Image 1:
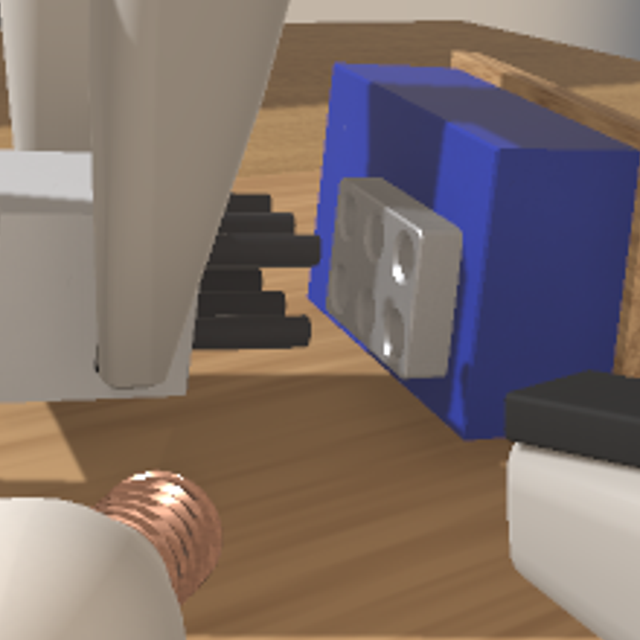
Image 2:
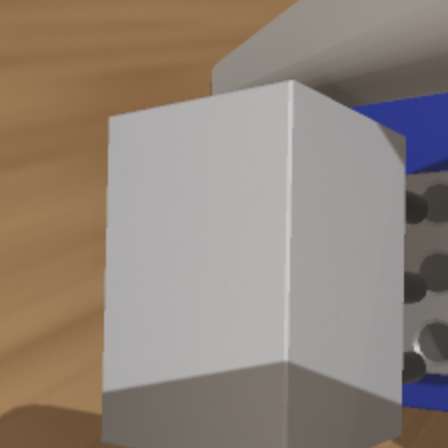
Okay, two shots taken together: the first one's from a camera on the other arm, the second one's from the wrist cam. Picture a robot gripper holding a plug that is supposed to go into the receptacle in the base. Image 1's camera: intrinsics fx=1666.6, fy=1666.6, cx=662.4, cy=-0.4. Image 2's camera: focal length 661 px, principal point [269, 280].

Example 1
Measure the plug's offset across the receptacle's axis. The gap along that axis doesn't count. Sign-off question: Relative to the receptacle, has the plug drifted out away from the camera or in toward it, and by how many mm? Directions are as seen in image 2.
In toward the camera, 2 mm
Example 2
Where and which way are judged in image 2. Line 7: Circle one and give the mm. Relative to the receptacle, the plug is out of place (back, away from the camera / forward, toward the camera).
Forward, toward the camera, 2 mm
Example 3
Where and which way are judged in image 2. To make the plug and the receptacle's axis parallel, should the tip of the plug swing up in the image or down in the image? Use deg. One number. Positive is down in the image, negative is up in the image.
-1
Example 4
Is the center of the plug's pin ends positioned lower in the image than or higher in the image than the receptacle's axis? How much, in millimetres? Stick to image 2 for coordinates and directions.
3 mm lower
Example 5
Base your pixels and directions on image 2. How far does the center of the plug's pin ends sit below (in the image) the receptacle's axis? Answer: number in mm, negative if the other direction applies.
3
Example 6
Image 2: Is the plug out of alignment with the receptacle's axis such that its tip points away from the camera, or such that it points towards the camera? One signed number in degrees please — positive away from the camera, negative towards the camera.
1
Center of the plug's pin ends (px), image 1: [285, 267]
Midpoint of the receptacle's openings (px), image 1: [369, 273]
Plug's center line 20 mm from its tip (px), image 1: [151, 267]
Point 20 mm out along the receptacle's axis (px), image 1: [244, 276]
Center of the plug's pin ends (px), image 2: [376, 287]
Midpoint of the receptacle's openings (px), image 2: [403, 272]
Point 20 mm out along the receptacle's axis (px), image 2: [348, 270]
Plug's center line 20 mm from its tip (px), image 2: [310, 284]
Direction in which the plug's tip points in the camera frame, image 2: [0.57, 0.03, 0.82]
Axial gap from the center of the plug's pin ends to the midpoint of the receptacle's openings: 15 mm
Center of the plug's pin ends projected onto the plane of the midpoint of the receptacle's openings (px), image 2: [414, 287]
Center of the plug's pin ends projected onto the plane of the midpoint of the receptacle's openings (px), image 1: [377, 265]
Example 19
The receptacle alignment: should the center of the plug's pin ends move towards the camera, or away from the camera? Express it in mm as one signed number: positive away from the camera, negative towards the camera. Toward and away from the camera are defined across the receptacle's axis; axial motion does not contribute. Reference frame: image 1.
3
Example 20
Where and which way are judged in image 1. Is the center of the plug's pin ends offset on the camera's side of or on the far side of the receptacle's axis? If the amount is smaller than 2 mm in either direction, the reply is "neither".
Camera's side
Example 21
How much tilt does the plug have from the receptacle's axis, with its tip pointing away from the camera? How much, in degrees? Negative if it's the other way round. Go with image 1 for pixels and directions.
-1
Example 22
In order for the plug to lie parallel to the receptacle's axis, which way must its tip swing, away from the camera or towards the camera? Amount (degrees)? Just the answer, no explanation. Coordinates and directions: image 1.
1° away
